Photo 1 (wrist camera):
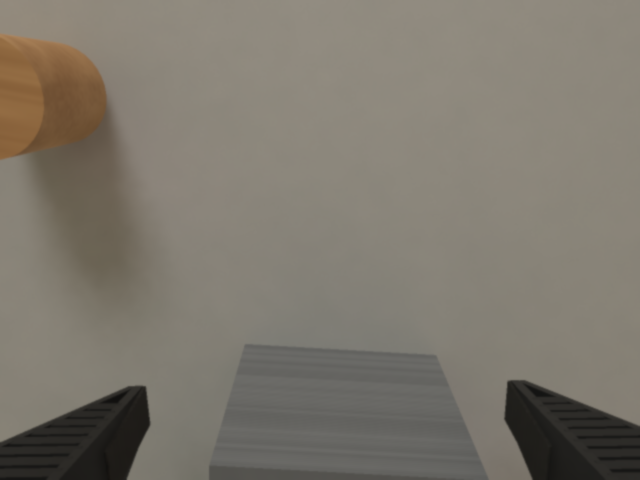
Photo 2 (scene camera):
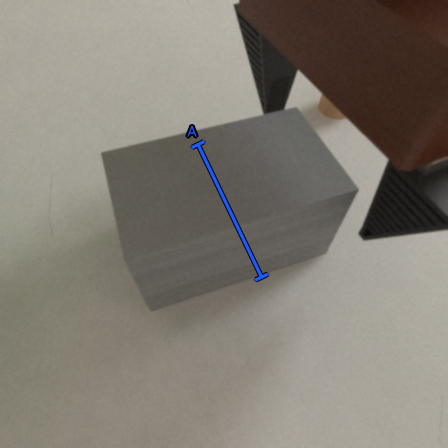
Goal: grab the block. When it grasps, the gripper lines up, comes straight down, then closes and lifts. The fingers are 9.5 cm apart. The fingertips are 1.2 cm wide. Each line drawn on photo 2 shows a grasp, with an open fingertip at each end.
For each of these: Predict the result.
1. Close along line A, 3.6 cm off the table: It's held firmly, and lifts cleanly.
